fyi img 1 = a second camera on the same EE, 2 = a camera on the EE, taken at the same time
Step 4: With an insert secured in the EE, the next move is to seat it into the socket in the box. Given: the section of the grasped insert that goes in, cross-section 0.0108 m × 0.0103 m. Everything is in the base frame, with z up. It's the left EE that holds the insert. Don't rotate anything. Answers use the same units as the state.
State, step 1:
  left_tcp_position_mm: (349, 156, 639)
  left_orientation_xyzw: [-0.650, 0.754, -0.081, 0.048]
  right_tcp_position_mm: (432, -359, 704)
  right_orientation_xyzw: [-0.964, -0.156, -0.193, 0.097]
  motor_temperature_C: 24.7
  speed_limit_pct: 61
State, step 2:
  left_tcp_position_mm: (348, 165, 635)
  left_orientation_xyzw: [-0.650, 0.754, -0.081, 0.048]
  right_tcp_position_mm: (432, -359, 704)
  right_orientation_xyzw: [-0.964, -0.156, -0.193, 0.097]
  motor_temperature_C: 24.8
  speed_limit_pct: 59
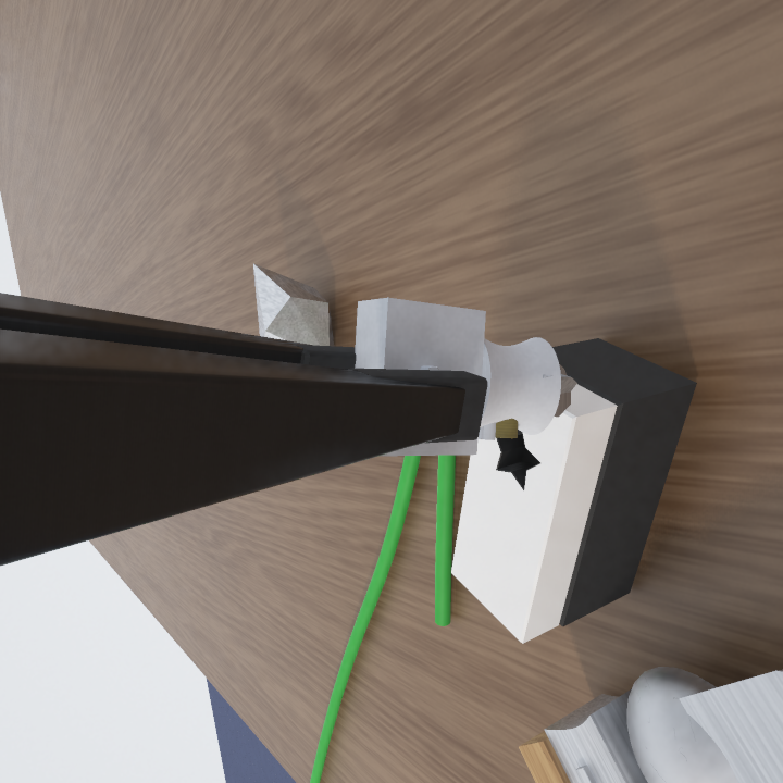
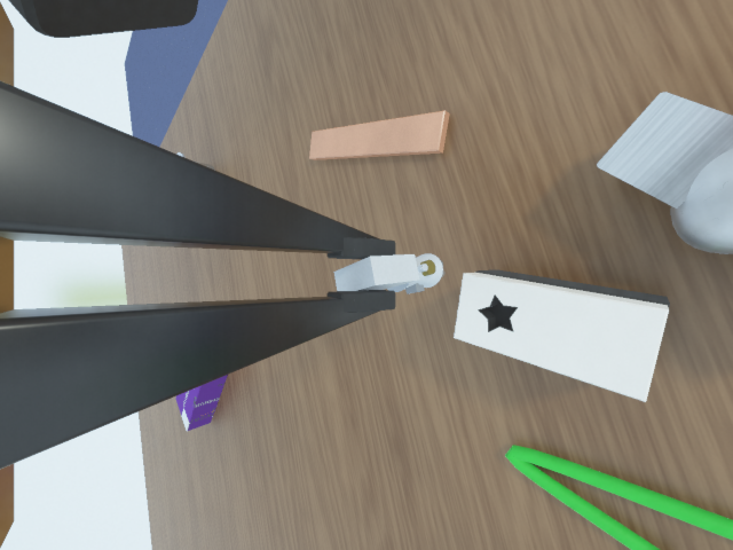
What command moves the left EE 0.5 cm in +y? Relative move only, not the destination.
(0, 5, 0)
